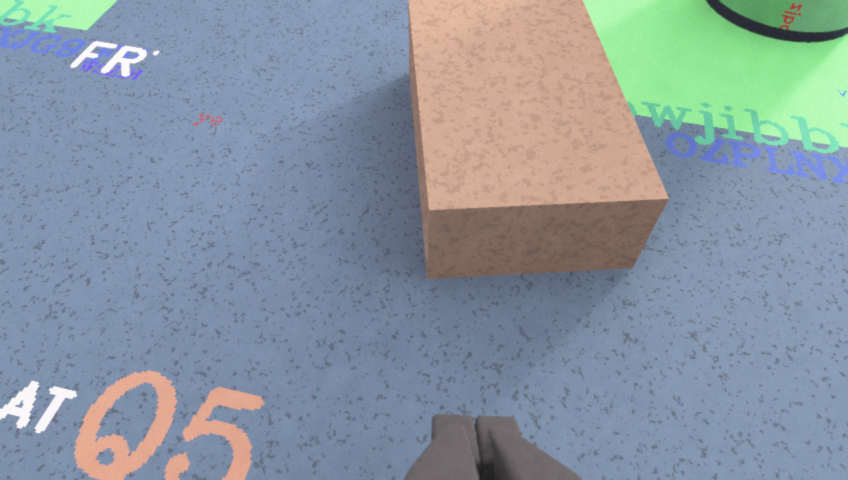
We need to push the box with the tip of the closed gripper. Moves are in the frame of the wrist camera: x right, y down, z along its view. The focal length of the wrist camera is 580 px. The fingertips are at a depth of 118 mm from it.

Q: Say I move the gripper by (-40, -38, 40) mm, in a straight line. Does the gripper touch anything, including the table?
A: No.

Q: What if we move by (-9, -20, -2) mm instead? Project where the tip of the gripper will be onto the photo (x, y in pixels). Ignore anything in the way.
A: (428, 341)

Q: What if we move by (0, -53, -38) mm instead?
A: (496, 149)
